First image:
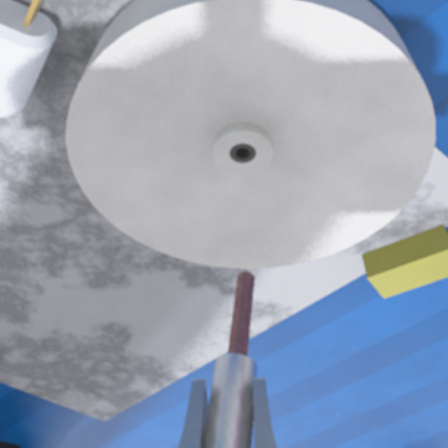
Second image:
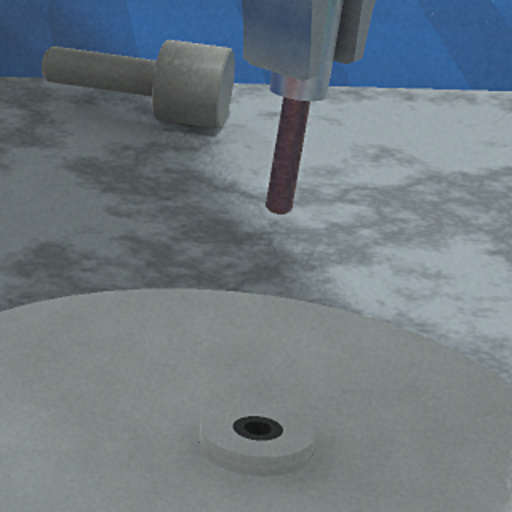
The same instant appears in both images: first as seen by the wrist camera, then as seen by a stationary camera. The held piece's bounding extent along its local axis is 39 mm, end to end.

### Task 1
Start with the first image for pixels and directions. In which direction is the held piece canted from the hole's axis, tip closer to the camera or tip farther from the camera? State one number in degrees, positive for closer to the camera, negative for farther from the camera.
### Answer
0
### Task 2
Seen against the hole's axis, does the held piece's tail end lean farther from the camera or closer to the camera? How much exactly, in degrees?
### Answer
0°
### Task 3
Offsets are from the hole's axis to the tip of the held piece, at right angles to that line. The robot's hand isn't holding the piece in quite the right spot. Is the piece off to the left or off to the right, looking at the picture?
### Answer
It's off to the right.
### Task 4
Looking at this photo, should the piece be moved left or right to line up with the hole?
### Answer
It should be moved left.
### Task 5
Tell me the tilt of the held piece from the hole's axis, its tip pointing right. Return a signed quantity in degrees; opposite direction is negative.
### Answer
7
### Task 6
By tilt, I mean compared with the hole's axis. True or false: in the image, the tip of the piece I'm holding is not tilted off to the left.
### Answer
True
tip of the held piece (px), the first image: (246, 275)
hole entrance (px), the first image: (242, 153)
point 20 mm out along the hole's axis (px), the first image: (242, 211)
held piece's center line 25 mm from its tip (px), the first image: (231, 408)
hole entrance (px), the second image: (258, 428)
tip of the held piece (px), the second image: (278, 211)
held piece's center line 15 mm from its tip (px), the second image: (294, 112)
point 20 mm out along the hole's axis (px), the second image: (269, 313)
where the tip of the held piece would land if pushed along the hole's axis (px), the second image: (255, 430)
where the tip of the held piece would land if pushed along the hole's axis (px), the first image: (246, 152)
